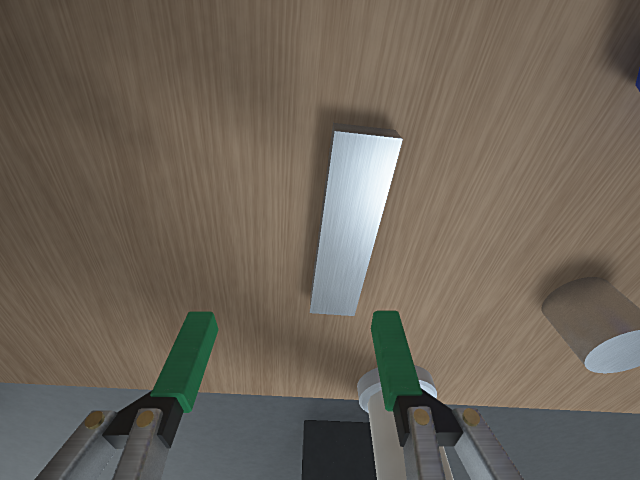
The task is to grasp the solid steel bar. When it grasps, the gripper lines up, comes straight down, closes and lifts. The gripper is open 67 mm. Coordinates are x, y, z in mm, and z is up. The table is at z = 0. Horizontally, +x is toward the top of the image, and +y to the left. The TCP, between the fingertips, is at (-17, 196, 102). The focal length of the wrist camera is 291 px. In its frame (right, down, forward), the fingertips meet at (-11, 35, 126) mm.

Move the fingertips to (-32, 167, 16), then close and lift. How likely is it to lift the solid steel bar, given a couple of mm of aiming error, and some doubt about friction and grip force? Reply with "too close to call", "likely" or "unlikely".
too close to call

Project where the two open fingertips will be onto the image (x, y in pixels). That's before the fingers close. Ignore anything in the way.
(295, 235) and (390, 235)
